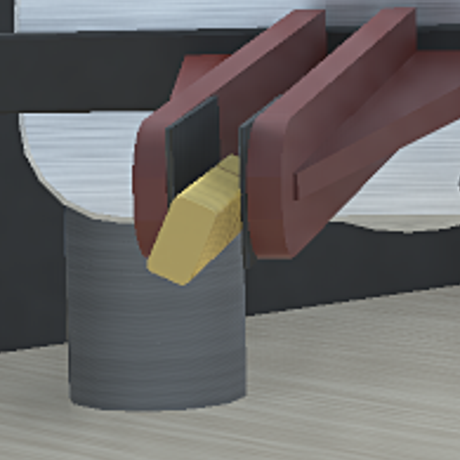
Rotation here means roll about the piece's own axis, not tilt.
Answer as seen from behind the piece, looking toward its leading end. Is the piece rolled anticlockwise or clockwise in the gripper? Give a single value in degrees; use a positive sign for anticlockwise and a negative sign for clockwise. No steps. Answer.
+25

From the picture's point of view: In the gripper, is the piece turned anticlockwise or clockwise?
Clockwise

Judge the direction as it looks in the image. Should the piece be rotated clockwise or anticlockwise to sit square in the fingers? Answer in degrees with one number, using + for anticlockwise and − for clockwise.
+25
